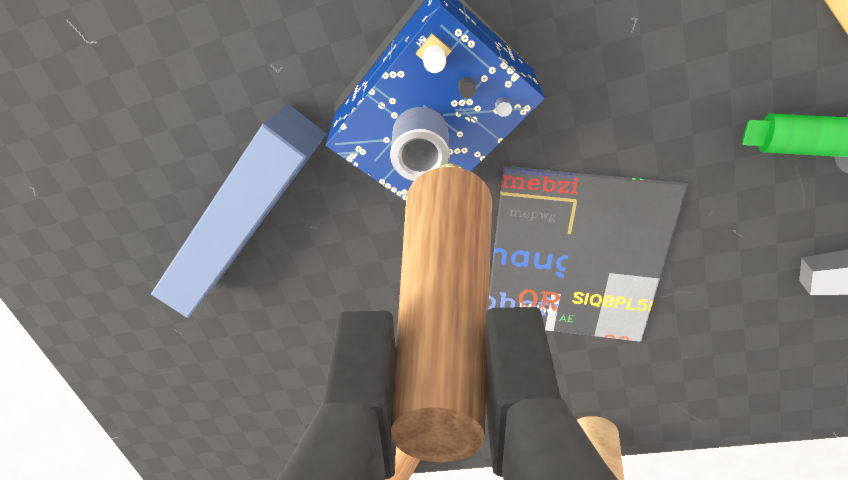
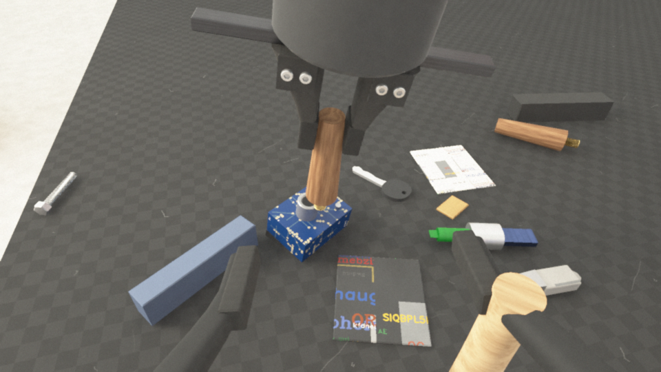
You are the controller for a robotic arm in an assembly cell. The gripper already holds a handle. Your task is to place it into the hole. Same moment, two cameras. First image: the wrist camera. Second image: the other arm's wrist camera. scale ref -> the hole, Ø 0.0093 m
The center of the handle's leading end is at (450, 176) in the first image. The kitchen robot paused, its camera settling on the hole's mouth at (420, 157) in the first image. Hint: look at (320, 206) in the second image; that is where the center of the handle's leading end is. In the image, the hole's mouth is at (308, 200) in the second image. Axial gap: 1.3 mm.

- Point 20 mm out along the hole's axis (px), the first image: (419, 201)
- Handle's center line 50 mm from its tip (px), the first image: (443, 320)
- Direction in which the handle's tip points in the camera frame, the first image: [0.05, -0.61, 0.79]
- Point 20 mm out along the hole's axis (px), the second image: (312, 179)
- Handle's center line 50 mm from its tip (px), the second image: (327, 149)
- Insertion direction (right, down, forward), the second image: [-0.16, 0.66, 0.73]
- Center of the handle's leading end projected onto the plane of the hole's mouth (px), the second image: (319, 207)
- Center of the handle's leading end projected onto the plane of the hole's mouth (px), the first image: (450, 173)

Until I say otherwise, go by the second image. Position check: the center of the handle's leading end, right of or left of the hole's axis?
Right

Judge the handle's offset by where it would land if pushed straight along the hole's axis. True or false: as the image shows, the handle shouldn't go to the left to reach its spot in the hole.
False

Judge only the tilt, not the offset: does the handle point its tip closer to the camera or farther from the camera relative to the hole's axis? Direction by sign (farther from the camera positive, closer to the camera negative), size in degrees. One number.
1

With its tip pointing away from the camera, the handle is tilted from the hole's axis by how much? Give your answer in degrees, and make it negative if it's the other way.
1

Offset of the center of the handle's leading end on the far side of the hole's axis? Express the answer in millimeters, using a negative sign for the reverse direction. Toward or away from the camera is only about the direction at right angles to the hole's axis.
-4.1

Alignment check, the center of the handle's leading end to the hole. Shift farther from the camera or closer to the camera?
Farther
